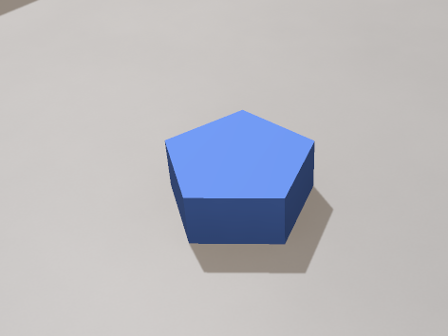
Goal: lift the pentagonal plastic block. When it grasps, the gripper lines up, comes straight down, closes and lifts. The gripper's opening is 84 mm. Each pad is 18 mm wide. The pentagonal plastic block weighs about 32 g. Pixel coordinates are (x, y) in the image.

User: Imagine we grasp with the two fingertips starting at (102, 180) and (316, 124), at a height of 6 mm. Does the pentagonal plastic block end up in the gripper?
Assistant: Yes
